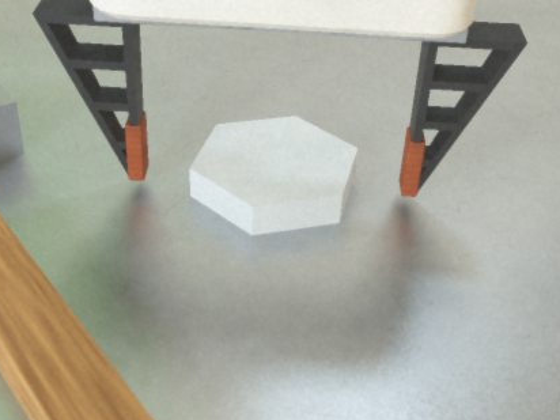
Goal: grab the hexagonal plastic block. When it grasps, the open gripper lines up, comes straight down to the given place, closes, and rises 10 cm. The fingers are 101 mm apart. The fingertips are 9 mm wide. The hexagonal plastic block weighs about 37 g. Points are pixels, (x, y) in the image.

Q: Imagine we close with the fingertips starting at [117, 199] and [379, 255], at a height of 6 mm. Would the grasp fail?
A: Yes
